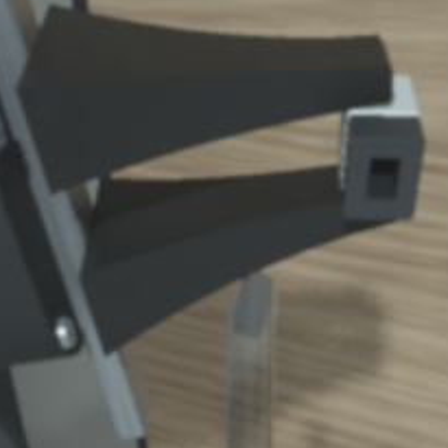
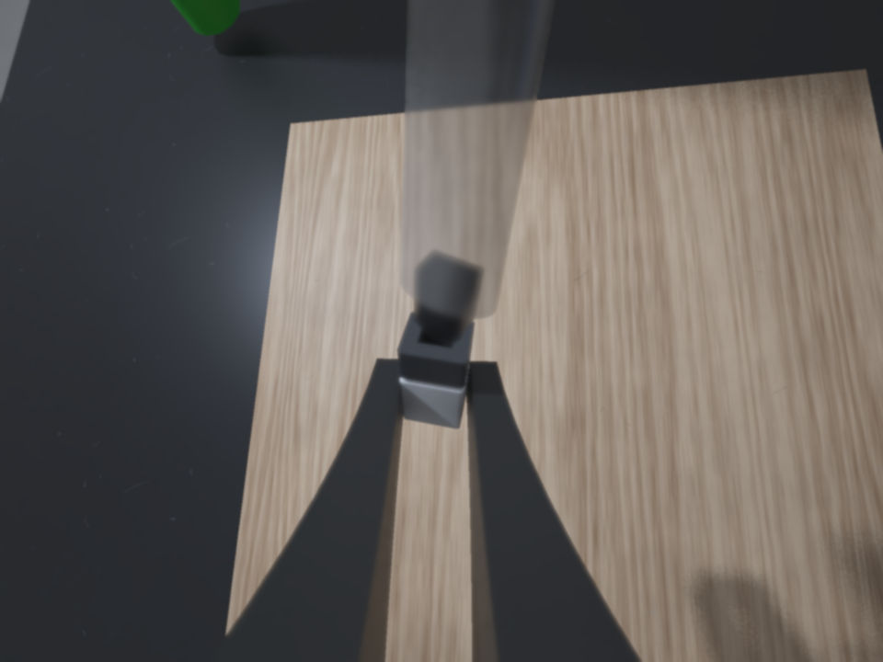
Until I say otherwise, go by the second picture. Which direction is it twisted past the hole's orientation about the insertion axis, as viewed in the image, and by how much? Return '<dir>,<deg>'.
clockwise,16

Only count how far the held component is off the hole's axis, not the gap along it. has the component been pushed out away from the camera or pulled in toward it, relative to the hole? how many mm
pulled in toward the camera, 19.3 mm

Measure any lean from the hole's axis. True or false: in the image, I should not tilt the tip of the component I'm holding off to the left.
True

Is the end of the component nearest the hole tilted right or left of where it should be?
left

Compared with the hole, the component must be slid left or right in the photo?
Left
